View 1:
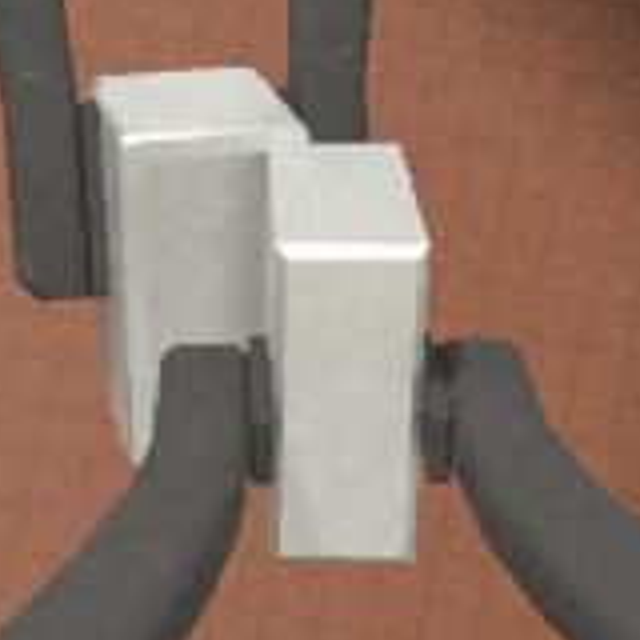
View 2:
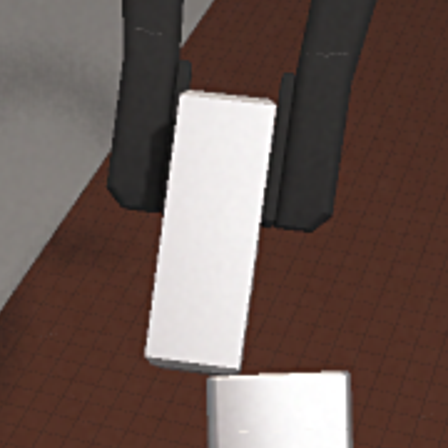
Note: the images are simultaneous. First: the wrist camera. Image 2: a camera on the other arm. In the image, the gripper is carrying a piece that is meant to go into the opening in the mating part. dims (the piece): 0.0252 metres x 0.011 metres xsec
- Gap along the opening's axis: 1 mm
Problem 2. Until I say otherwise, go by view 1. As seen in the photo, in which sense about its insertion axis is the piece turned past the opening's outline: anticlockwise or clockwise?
clockwise
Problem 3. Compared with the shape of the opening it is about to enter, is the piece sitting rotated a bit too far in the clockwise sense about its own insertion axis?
Yes
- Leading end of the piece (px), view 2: x=195, y=371
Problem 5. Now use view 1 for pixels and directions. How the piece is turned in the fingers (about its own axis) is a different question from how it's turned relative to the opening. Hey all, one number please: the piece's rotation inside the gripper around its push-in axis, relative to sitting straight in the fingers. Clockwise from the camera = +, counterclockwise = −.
2°
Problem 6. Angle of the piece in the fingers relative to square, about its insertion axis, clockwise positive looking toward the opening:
+2°
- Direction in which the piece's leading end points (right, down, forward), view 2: [-0.13, 0.99, 0.08]
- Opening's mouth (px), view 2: x=272, y=376
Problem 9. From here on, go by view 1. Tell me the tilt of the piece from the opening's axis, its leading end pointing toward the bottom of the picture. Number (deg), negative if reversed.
0
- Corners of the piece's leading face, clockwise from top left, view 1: x=277, y=150, x=387, y=150, x=376, y=409, x=271, y=407
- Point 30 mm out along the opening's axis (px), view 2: x=264, y=132
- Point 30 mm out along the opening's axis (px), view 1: x=286, y=426
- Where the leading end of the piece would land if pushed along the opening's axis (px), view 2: x=195, y=379
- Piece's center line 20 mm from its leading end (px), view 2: x=217, y=209
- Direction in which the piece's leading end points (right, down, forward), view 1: [0.08, -0.36, 0.93]
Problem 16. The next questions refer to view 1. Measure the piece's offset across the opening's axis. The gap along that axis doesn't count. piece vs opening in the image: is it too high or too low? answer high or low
high
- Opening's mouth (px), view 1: x=217, y=302
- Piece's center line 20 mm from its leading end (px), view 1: x=339, y=359
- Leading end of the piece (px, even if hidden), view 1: x=328, y=282
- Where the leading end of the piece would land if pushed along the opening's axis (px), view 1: x=325, y=279
